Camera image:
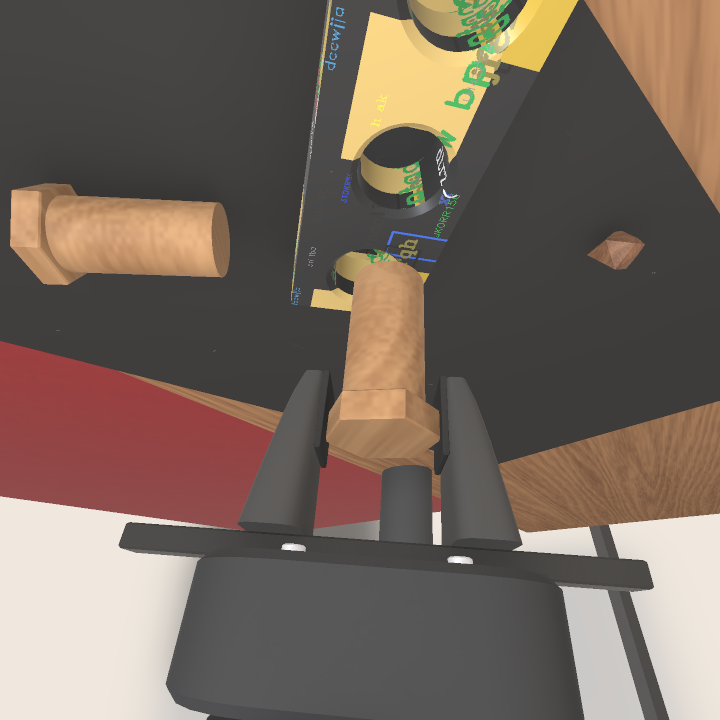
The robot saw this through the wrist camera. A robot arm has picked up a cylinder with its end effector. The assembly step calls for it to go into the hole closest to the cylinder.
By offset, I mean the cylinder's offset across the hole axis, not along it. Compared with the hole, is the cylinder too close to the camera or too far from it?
Too far
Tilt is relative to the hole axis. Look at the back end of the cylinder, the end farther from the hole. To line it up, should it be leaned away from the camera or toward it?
Away
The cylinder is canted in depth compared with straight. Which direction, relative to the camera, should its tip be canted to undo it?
Toward the camera
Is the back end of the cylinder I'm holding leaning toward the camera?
Yes.
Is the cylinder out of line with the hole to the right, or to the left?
right
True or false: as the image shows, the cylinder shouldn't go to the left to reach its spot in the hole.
False
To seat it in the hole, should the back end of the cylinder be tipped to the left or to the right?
right
